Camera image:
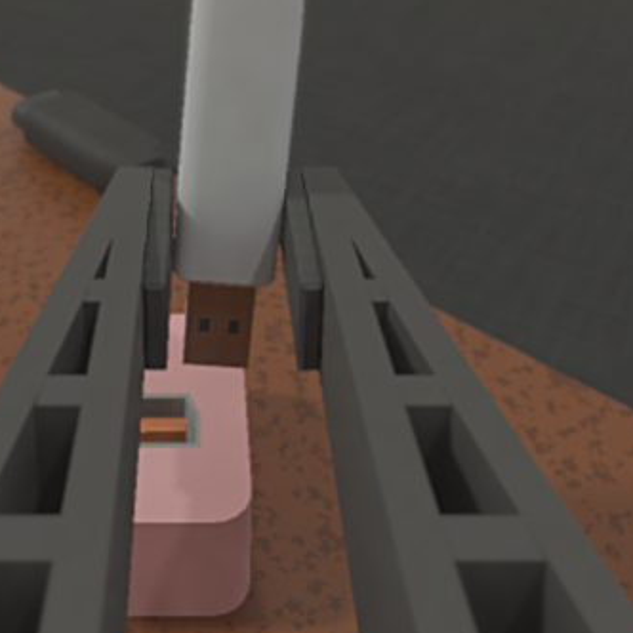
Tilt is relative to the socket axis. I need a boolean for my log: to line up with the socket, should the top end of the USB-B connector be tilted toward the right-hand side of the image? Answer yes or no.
no

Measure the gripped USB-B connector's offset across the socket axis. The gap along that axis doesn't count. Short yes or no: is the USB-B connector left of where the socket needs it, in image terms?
No

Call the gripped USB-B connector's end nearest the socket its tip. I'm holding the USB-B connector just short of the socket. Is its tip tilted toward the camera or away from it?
Toward the camera.

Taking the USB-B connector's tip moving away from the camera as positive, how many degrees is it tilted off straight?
-4°
